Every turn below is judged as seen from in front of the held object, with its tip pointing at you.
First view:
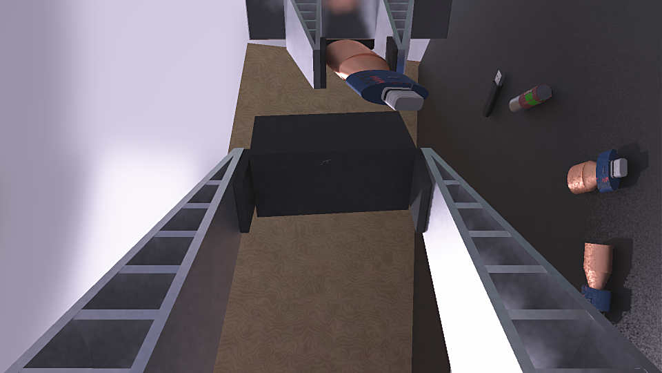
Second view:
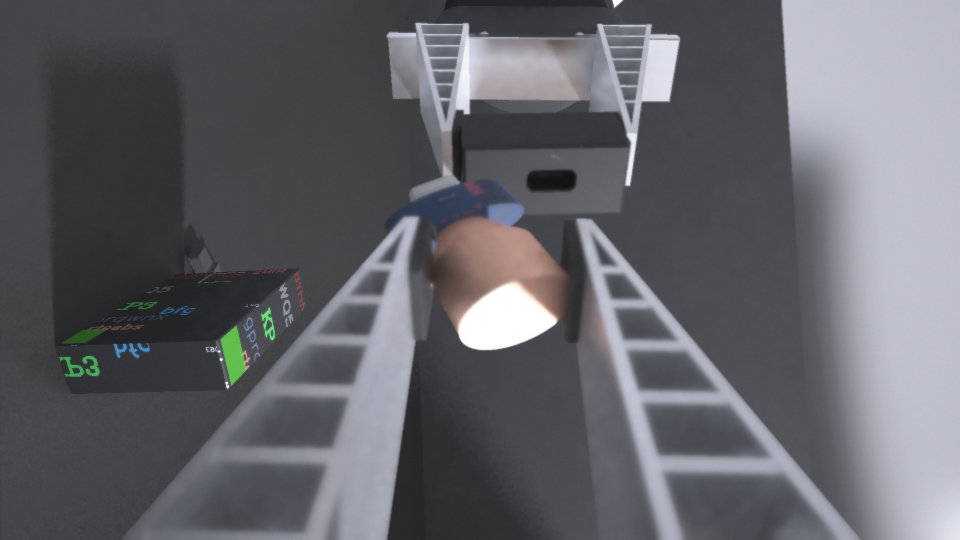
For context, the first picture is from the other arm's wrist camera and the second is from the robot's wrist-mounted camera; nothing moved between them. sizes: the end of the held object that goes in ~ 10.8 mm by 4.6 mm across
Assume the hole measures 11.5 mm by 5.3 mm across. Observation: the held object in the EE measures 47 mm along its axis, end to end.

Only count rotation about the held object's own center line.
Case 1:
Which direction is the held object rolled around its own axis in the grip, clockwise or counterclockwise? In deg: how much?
clockwise, 11 deg
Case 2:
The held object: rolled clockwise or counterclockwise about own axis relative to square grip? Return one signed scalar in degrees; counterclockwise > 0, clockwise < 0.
-11
